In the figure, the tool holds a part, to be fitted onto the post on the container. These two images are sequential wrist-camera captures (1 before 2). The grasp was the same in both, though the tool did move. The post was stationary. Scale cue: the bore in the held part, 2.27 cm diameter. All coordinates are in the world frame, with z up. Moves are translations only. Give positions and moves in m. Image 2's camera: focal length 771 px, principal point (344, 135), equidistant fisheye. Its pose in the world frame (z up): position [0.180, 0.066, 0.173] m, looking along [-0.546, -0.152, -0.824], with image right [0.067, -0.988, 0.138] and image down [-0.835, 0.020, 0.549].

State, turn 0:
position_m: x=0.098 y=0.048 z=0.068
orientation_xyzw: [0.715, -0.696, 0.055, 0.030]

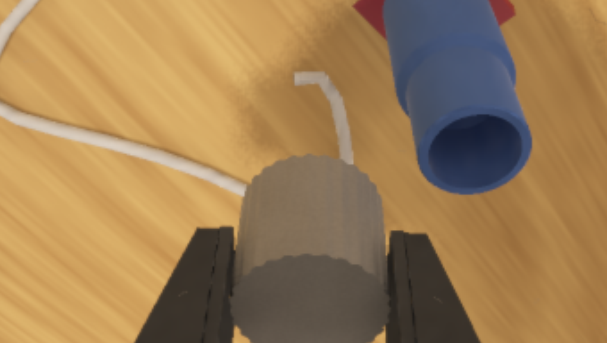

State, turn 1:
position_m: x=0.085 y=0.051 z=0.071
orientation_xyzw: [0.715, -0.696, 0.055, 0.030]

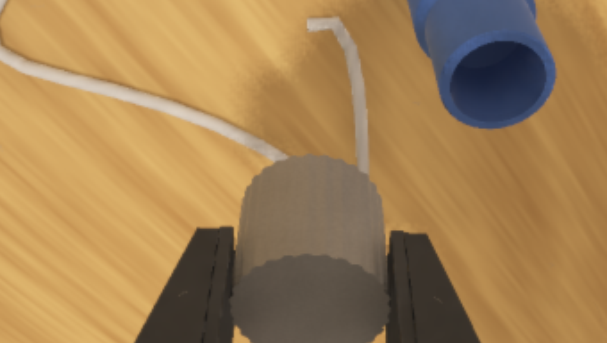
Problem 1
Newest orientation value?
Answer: [0.715, -0.696, 0.055, 0.030]

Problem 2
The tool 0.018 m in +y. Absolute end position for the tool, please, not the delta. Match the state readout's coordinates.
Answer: x=0.085 y=0.069 z=0.071
